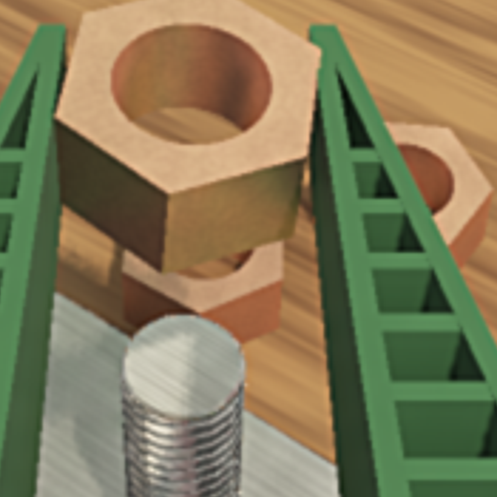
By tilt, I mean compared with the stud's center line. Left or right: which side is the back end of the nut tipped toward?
Right

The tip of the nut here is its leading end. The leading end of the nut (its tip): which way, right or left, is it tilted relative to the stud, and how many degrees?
Left, 3.5°

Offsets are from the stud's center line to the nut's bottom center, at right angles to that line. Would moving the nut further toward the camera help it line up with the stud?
No

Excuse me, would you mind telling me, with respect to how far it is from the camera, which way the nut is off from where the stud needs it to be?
Too near the camera

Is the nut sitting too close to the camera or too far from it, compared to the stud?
Too close
